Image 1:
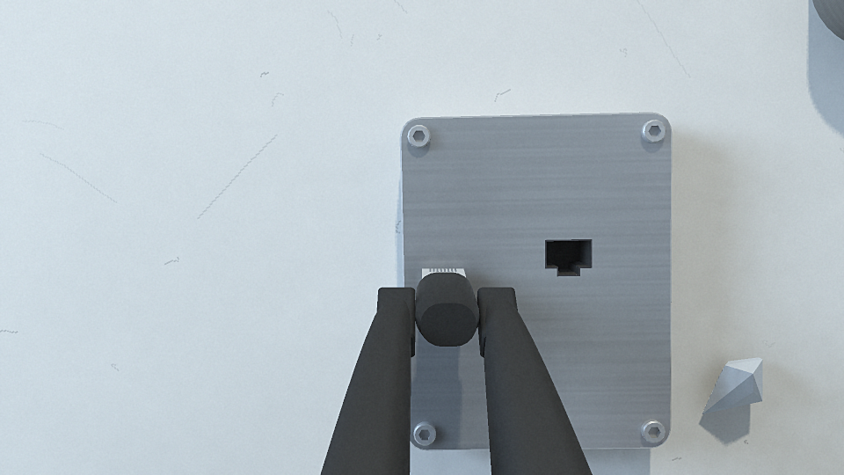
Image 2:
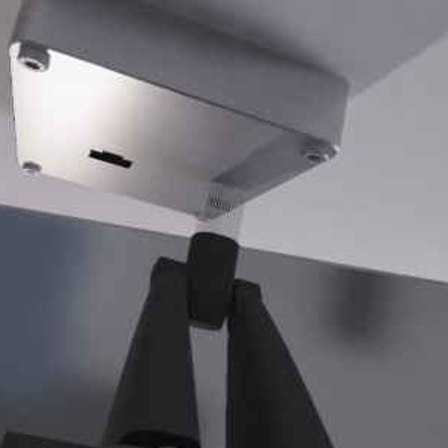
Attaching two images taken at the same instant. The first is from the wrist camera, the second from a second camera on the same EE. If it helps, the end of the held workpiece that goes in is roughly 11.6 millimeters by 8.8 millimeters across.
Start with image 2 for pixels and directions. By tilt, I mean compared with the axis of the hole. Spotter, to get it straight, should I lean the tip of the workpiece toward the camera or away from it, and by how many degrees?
Toward the camera, 7°

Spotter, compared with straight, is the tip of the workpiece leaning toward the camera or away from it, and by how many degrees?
Away from the camera, 7°

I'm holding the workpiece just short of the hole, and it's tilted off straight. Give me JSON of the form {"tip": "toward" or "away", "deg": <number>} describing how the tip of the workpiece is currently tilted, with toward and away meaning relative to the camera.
{"tip": "away", "deg": 7}

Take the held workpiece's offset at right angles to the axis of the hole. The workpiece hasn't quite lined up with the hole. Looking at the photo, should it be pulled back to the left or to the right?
It should be pulled back to the left.

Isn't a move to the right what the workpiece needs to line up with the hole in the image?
No

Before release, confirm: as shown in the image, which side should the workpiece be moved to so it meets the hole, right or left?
Left
